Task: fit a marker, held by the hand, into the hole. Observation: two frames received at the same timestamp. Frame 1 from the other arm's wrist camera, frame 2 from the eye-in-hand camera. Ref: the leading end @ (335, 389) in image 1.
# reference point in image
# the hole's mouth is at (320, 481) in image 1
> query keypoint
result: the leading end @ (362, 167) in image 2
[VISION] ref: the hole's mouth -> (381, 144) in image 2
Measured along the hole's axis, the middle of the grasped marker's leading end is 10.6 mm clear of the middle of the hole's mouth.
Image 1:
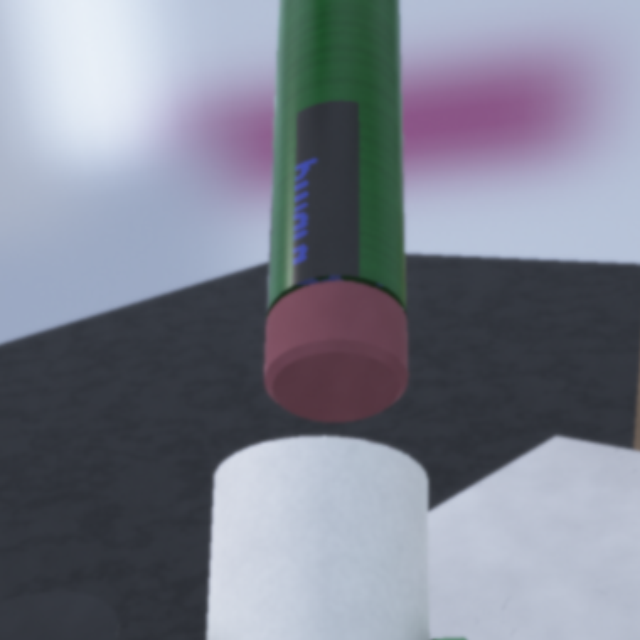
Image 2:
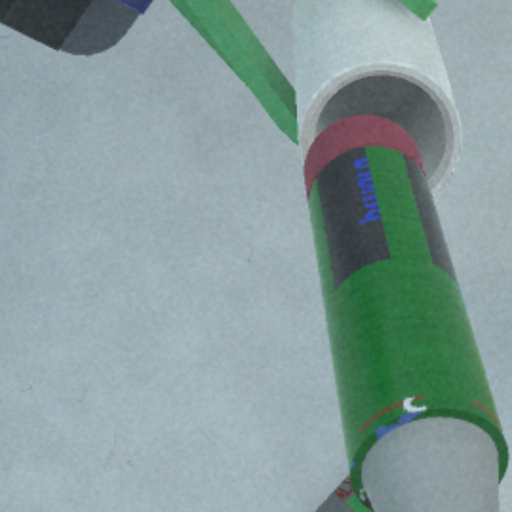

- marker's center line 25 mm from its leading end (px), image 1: (337, 224)
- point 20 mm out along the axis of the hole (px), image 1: (322, 337)
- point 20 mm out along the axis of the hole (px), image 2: (392, 207)
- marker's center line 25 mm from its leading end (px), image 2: (383, 264)
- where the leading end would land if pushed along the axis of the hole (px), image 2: (357, 135)
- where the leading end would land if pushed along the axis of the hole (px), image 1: (334, 469)
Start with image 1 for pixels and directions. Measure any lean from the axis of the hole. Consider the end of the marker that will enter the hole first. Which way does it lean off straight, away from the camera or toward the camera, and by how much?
Toward the camera, 4°
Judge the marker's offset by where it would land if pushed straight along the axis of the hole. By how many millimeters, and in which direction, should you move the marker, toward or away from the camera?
3.6 mm away from the camera
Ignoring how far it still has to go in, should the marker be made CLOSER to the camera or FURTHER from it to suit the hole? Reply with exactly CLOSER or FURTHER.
FURTHER
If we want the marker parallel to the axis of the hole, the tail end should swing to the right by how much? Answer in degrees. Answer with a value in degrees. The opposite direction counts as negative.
0
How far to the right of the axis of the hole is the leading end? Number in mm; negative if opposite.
1.7
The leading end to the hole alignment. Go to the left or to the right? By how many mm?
1.7 mm left
